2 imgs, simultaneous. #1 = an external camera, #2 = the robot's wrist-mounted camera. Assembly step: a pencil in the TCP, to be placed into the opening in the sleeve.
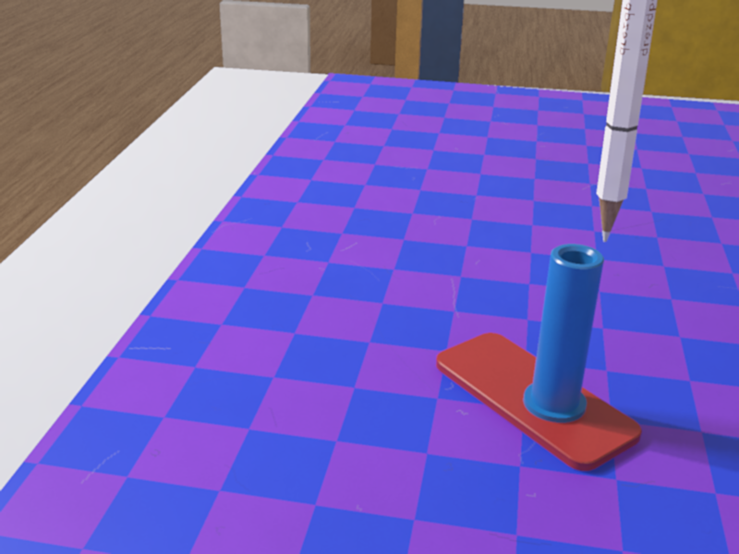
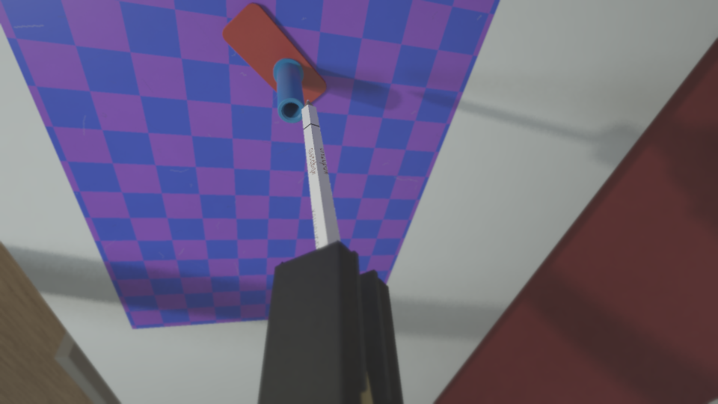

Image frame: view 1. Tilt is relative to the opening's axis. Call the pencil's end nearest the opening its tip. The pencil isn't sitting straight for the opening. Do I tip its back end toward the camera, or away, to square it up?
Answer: Toward
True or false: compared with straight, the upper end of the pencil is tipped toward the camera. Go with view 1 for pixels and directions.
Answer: False
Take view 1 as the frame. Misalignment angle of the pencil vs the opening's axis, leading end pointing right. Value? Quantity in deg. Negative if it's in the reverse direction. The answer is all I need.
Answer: 1
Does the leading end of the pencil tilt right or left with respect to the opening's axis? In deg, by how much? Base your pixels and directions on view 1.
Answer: right, 1°
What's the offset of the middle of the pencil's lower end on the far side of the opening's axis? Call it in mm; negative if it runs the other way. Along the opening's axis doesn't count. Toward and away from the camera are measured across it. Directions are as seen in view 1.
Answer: 8
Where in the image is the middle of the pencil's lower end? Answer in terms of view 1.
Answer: (605, 241)
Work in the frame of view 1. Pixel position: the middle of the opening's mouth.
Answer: (577, 255)
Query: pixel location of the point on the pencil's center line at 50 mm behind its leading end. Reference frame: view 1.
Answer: (632, 49)
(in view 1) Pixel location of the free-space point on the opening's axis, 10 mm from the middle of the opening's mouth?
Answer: (583, 220)
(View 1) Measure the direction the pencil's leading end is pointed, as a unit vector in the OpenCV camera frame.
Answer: [-0.01, 0.89, 0.45]
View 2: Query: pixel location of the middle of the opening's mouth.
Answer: (291, 111)
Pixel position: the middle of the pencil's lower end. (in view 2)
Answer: (307, 100)
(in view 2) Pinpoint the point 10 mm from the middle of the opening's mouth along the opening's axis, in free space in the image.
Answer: (292, 121)
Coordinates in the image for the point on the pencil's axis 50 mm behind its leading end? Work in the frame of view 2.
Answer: (315, 156)
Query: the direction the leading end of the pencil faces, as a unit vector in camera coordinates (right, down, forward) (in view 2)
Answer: [-0.18, -0.63, 0.76]
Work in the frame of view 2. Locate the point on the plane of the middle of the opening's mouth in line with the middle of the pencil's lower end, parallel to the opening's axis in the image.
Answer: (307, 99)
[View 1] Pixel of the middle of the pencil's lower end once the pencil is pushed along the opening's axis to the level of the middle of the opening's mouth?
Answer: (604, 245)
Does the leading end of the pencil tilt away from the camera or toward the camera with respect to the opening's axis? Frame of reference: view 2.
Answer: away
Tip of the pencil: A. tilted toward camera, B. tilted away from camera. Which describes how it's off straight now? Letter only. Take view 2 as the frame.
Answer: B
